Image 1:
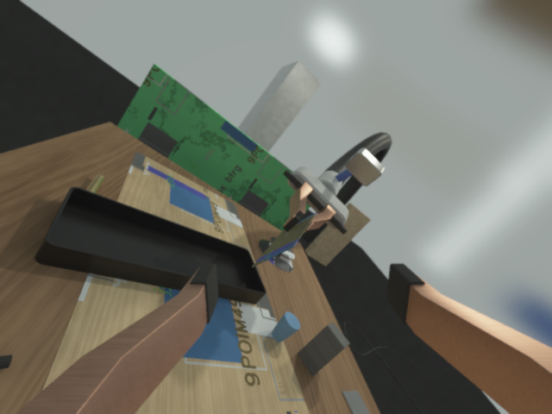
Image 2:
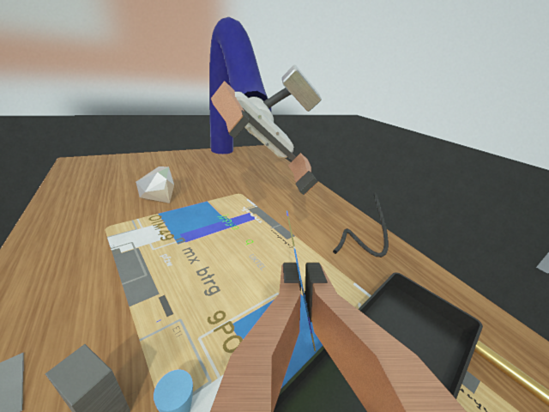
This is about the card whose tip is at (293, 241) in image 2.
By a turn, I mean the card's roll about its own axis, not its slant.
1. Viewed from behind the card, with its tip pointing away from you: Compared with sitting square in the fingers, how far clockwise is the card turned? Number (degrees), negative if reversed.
-11.7
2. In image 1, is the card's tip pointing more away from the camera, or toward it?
Toward
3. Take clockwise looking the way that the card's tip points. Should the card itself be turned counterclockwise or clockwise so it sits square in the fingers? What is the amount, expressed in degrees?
11.7 degrees clockwise
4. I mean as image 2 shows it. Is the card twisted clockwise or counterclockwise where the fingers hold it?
Counterclockwise
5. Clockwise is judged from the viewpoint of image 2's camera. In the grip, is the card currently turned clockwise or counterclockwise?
Counterclockwise
